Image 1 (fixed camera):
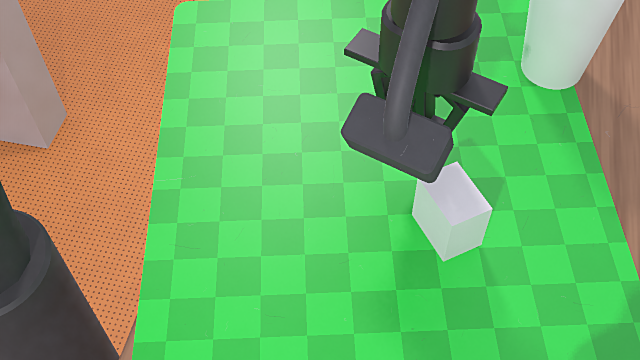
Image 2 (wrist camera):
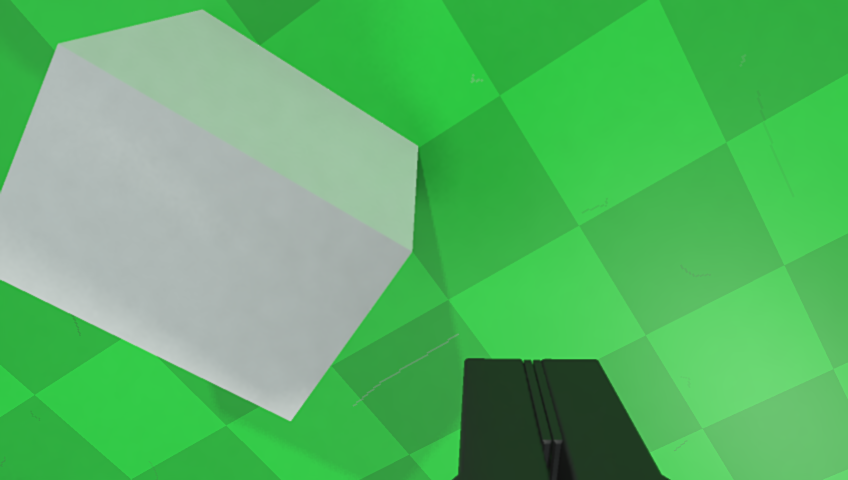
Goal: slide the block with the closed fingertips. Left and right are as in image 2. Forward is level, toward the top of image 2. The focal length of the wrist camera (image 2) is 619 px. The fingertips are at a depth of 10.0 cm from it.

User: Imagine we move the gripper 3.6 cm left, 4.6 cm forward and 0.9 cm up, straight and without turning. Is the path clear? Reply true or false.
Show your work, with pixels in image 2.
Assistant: Path of the gripper's tip: (529, 387) to (262, 118)
Height above the table: 3.2 cm to 4.1 cm
After 2.2 cm, a finger hits the block at (364, 311).
Answer: false

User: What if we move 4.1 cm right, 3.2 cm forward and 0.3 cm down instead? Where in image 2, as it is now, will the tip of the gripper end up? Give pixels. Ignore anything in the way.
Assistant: (826, 198)

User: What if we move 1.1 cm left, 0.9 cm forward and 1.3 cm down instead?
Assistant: (458, 298)
